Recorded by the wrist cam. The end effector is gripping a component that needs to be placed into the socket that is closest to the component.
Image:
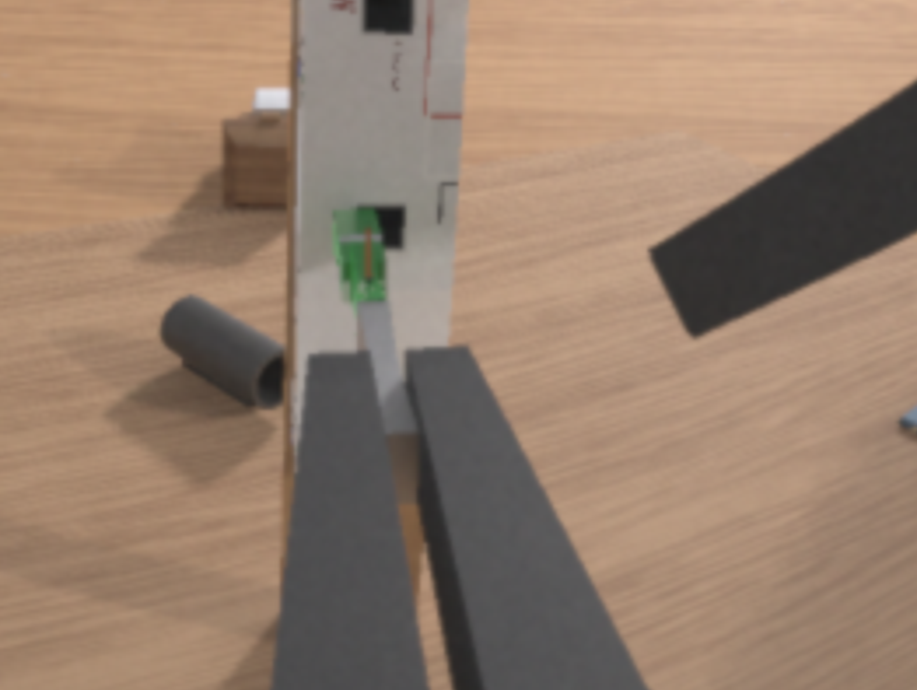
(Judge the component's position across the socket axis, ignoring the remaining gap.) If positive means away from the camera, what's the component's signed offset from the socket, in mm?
-0.8 mm
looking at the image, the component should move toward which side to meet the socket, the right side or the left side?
the right side
